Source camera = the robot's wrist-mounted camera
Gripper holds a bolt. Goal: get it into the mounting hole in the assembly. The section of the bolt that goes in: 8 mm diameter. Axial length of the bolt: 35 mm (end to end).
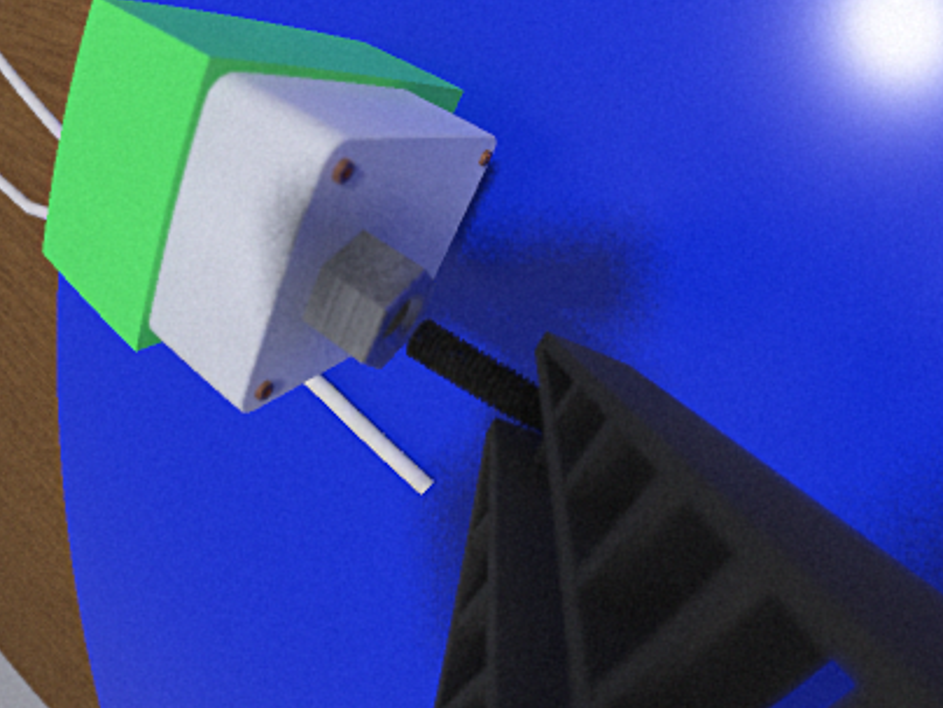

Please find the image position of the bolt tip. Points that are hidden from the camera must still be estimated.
x=417, y=336
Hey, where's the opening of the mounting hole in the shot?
x=402, y=322
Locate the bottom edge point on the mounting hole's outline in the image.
x=388, y=343
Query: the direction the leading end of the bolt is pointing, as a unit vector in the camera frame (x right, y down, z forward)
[-0.83, -0.46, 0.32]
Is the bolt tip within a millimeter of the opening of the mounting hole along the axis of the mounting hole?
No
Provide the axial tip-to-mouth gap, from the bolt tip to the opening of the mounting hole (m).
0.0036
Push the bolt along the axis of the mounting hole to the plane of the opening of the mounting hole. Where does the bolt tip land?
x=401, y=326
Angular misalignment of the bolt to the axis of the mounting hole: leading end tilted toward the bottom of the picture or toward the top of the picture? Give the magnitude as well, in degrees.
2.1° down
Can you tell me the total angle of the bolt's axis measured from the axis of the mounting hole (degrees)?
3.8
